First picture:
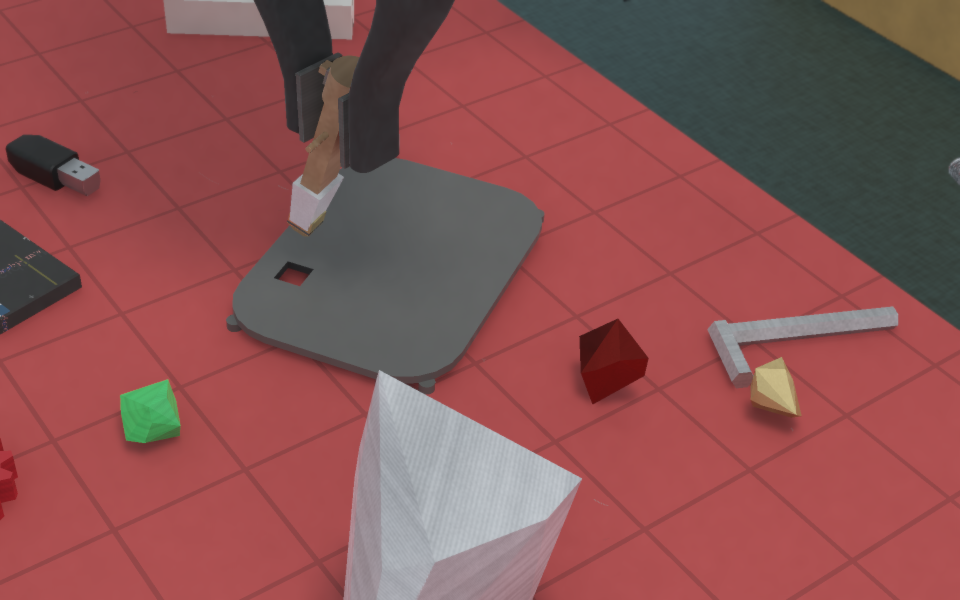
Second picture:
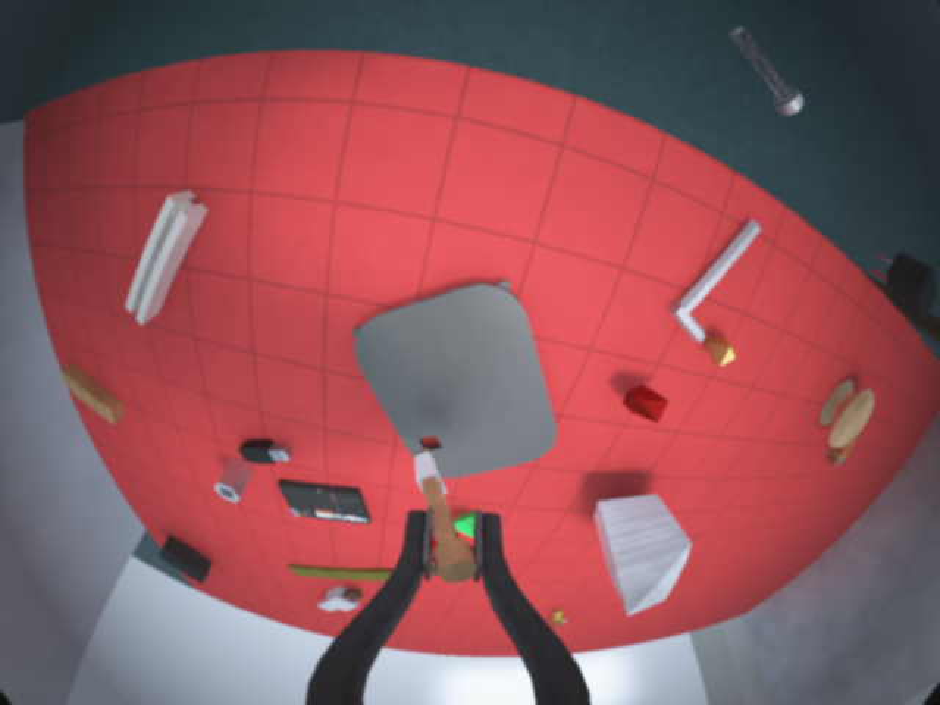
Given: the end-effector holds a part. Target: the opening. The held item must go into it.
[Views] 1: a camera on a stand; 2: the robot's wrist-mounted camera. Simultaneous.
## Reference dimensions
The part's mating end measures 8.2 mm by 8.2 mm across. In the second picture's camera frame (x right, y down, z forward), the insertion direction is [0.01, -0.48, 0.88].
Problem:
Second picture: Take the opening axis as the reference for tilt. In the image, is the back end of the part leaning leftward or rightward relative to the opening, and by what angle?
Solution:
Rightward, 15.4°

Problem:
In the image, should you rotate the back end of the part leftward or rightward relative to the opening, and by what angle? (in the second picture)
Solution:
Leftward, 15.4°

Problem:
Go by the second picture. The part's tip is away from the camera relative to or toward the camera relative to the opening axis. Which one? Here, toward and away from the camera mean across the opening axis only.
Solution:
toward

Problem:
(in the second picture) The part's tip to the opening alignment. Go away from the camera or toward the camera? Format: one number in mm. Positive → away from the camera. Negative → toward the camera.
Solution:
6

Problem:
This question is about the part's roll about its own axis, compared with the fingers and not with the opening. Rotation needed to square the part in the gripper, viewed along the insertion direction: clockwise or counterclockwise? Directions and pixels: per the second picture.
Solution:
Clockwise

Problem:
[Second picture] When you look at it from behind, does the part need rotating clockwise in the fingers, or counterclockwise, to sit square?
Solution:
clockwise

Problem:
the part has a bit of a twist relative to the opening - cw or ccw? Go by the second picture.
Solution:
cw

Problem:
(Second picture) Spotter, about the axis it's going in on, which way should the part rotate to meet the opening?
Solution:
Counterclockwise

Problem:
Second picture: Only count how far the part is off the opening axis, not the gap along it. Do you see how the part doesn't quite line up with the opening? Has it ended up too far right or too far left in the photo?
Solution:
It's ended up too far left.

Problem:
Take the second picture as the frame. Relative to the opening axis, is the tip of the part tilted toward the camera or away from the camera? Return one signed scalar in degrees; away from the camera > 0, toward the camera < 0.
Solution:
7.7

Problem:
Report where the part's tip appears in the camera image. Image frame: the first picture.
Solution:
(302, 230)

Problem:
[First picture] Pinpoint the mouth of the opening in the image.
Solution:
(293, 273)

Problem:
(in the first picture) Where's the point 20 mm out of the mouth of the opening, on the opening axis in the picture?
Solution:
(290, 223)

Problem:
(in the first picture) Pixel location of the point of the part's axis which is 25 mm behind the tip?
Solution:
(320, 174)

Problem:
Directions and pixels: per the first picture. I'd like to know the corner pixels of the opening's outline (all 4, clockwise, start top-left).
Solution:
(287, 261), (313, 269), (299, 286), (273, 278)

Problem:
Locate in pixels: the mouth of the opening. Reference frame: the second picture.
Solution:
(430, 443)

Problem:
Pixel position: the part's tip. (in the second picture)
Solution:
(422, 452)

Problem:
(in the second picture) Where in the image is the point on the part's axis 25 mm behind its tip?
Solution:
(433, 490)

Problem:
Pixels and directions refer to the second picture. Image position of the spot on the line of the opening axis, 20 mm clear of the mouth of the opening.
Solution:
(426, 473)

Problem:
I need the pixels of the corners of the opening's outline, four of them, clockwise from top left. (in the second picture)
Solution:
(418, 439), (435, 435), (442, 447), (425, 451)

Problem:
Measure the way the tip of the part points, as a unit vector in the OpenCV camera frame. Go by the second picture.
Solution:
[-0.28, -0.39, 0.88]

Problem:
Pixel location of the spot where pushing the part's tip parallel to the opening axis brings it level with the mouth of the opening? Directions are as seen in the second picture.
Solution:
(425, 434)

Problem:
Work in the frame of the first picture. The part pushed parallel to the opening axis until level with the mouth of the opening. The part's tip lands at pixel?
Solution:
(303, 261)

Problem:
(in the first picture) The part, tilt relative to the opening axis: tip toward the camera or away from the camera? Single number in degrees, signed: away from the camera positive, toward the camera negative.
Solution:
9.3

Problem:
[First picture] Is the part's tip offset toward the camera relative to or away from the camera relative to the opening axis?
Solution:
away

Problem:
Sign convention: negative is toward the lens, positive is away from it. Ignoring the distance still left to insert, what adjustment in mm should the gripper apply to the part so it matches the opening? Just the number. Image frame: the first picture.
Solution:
-6
